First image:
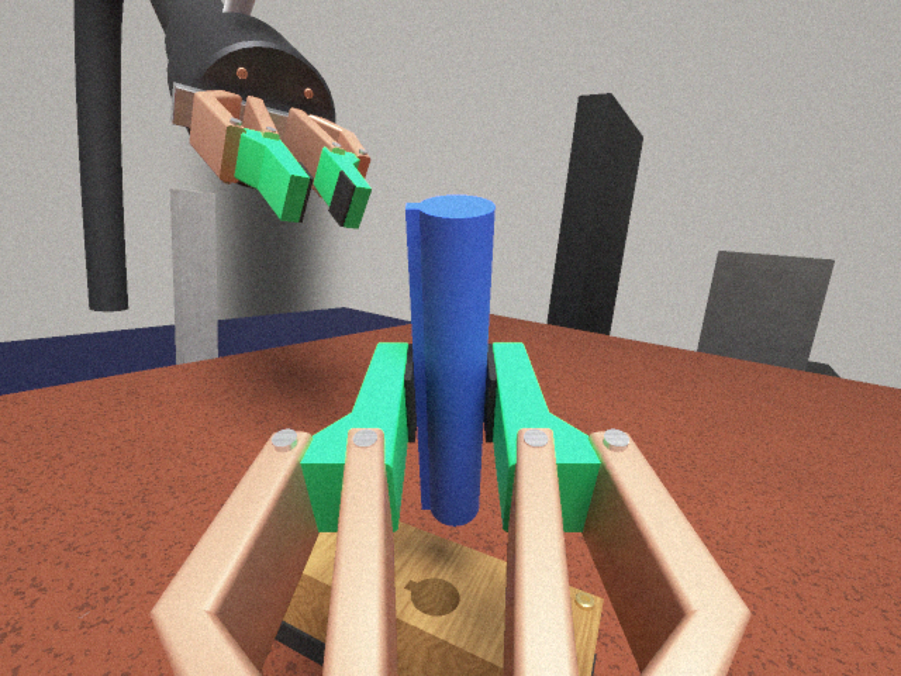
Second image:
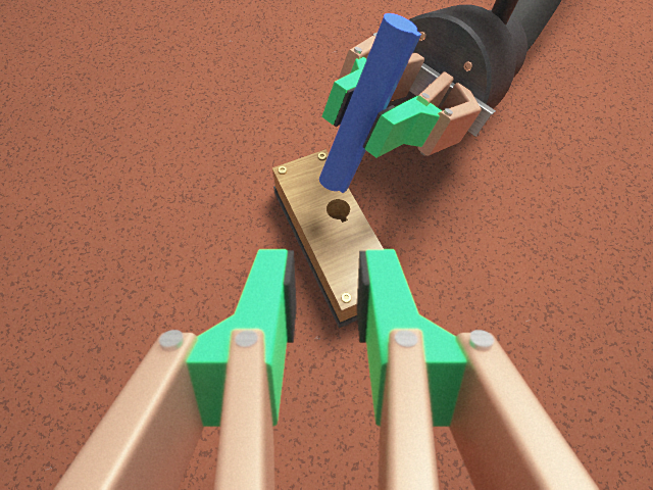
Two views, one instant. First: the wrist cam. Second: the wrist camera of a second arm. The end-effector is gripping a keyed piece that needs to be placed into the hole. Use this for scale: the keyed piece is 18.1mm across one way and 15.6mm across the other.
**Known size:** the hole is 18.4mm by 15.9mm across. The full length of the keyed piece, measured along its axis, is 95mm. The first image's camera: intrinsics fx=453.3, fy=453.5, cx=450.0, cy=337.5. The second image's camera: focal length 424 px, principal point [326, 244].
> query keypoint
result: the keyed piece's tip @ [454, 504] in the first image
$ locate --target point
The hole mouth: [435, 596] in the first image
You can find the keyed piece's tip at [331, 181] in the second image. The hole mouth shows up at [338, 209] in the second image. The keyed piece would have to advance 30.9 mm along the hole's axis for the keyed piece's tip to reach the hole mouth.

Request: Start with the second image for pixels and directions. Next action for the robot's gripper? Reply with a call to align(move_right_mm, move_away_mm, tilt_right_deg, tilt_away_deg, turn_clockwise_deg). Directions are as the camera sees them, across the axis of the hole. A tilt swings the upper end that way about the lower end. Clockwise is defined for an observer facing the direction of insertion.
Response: align(5.0, 0.9, -17, -14, 26)
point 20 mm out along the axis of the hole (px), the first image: [440, 541]
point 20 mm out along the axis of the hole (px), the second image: [339, 191]
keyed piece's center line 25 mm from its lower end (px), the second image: [345, 148]
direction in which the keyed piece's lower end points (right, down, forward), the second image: [-0.31, 0.62, 0.72]
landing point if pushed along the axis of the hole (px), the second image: [330, 209]
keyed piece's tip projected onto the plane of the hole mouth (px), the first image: [445, 588]
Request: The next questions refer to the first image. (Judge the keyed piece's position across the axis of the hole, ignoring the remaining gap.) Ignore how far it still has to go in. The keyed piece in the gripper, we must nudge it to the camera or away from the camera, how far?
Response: To the camera, 4.0 mm.
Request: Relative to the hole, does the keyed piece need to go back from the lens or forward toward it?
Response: Forward toward the lens, 4.0 mm.
